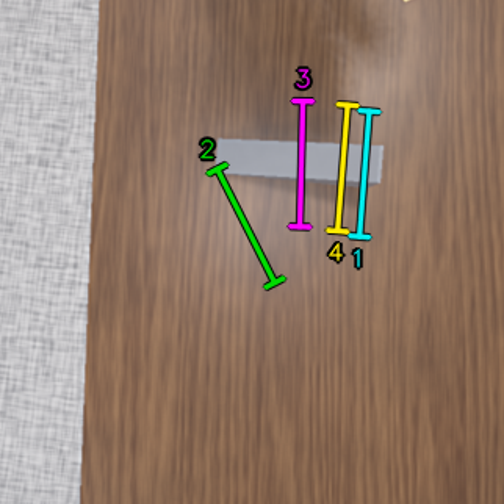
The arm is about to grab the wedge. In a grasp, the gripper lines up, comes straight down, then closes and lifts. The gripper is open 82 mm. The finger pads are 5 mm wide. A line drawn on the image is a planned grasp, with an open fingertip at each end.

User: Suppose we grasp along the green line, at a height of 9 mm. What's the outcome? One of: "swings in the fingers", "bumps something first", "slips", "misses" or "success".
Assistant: misses
